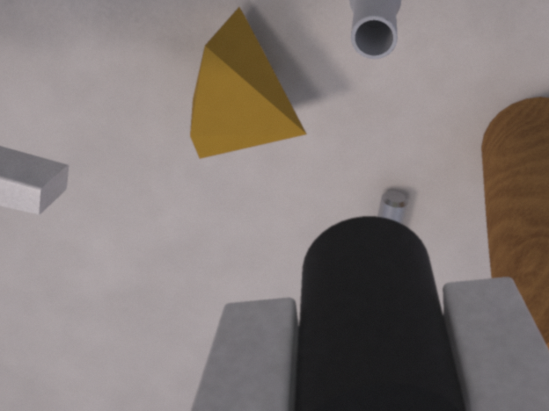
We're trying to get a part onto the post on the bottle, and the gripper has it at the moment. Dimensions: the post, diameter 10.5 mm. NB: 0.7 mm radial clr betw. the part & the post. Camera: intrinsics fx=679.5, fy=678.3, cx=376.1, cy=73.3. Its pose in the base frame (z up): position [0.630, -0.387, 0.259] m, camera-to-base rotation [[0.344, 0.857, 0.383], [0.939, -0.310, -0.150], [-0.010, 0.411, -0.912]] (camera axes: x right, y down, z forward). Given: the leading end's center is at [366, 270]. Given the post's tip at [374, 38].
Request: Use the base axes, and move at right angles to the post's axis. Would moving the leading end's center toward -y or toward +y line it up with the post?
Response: +y
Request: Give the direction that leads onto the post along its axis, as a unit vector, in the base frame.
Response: [0.00, 0.00, -1.00]
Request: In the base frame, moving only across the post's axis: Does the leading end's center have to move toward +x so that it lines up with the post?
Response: No
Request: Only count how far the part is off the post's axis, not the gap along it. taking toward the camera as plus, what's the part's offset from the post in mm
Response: -2.9 mm
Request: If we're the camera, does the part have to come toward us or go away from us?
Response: toward us
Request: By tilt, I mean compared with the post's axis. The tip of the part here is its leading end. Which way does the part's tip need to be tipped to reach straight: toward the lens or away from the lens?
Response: Toward the lens, by 4°.
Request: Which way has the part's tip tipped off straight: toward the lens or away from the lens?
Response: Away from the lens, by 4°.
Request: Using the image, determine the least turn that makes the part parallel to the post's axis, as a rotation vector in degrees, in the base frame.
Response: [6, 2, 0]
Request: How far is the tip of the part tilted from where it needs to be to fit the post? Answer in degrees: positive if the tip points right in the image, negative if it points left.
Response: -4°
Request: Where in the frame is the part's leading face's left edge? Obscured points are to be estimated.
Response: [302, 271]
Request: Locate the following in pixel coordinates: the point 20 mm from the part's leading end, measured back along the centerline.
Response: [377, 394]
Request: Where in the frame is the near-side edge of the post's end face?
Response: [374, 15]
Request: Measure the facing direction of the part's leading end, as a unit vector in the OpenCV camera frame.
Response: [-0.07, -0.34, 0.94]
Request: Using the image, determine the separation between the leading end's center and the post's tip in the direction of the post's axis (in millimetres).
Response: 73.4 mm
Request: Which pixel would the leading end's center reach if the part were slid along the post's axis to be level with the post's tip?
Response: [374, 50]
